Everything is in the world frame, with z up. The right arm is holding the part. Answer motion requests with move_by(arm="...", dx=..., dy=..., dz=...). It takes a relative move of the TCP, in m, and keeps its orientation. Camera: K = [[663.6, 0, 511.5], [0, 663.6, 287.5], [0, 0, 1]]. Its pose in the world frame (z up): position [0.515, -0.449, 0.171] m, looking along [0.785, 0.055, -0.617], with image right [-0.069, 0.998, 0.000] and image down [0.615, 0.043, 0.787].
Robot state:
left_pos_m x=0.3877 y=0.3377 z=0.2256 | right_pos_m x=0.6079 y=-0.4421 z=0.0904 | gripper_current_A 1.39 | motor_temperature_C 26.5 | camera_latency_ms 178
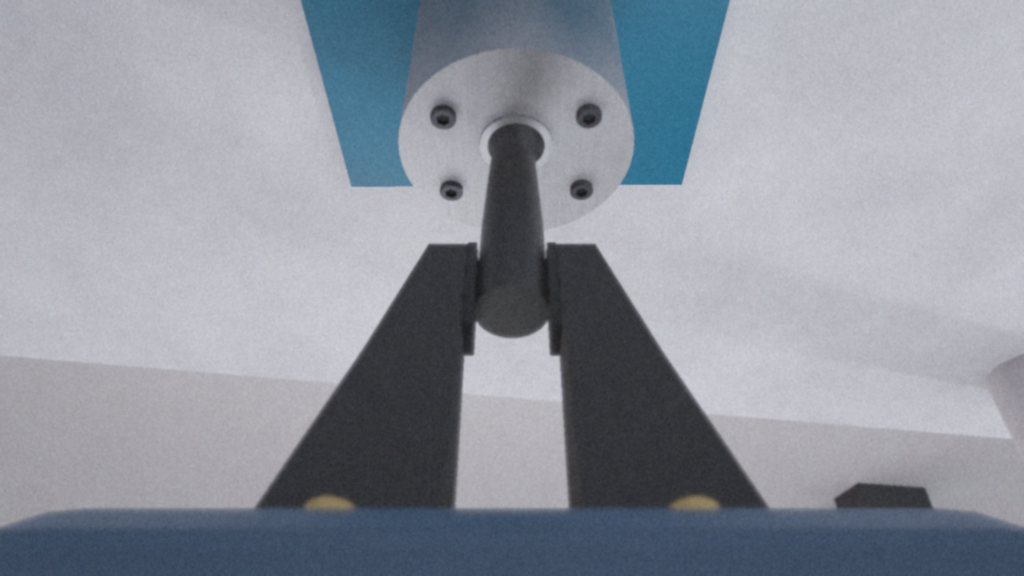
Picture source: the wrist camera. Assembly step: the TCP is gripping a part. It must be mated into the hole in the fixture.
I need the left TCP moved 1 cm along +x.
move_by(arm="left", dx=0.0100, dy=0.0000, dz=0.0000)
